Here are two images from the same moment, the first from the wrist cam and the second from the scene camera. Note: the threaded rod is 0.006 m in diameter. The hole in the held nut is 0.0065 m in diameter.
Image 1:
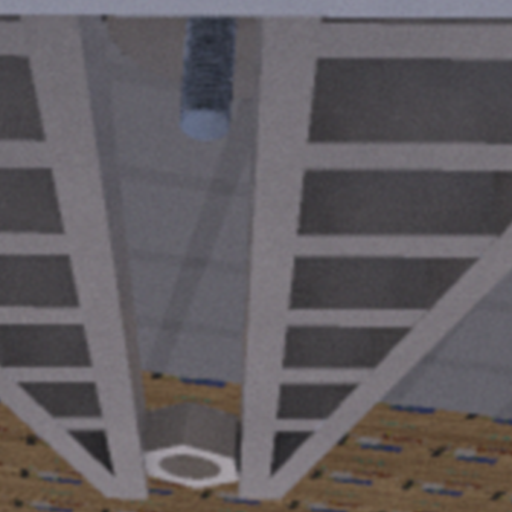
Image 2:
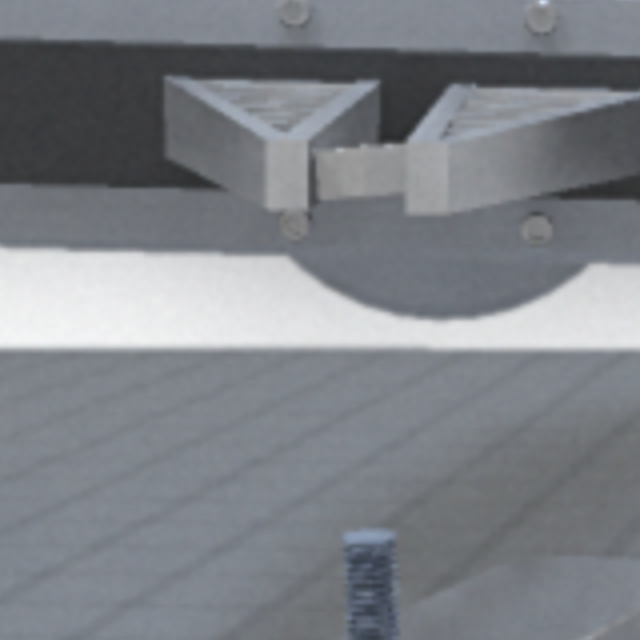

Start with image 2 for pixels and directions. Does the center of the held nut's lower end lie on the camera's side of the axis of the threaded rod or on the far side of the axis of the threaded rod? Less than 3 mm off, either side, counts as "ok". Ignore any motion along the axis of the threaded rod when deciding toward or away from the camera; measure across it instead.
ok

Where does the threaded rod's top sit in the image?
(369, 535)

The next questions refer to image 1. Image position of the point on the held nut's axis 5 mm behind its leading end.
(190, 466)

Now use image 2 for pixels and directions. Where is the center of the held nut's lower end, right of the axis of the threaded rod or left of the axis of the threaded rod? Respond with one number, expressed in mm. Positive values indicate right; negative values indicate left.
1

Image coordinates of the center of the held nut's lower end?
(365, 196)

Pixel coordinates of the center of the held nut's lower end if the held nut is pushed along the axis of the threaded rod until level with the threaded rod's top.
(378, 537)

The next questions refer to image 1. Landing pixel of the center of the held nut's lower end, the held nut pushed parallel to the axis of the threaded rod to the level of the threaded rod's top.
(214, 133)

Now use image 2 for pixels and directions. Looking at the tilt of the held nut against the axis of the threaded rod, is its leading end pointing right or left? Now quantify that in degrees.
3° right

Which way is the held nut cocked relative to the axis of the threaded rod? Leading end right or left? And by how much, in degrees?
3° right

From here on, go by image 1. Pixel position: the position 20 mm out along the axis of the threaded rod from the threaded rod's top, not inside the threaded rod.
(194, 281)

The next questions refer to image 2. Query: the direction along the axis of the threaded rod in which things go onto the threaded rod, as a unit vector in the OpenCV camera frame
[0.02, 0.98, 0.18]

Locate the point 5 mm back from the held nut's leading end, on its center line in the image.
(360, 148)

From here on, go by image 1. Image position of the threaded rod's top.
(204, 126)

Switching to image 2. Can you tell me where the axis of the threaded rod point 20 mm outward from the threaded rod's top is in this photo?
(362, 349)

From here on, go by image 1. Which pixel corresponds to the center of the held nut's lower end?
(195, 423)

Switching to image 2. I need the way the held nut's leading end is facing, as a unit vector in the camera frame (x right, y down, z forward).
[0.08, 0.98, 0.16]
